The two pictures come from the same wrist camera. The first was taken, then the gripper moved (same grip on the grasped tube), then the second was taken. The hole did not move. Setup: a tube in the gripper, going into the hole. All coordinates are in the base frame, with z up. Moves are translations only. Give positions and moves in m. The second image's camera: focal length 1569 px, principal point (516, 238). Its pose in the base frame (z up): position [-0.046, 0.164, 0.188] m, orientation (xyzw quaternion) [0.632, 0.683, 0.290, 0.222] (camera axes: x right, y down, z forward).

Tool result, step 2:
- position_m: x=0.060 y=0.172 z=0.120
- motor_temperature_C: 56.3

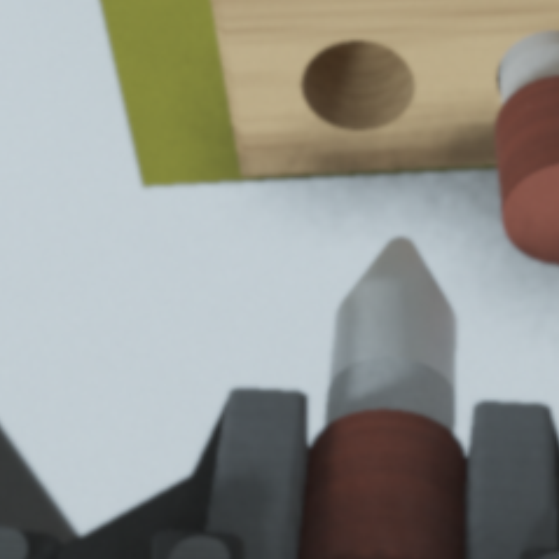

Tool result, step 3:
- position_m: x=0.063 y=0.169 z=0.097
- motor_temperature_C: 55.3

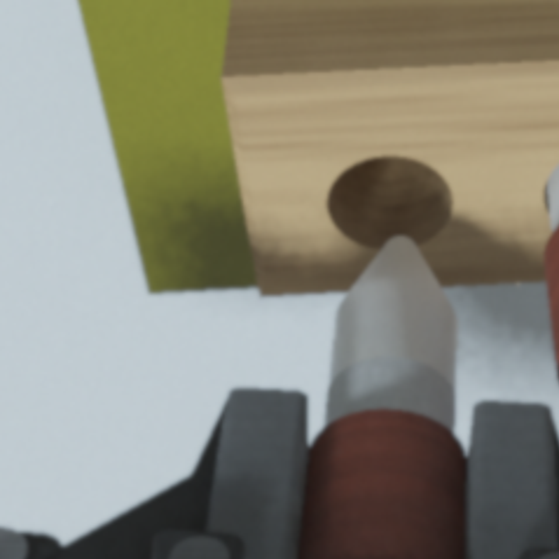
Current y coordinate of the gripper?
0.169 m

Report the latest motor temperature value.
55.3 C

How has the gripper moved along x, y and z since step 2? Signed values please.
x=0.003 y=-0.003 z=-0.023
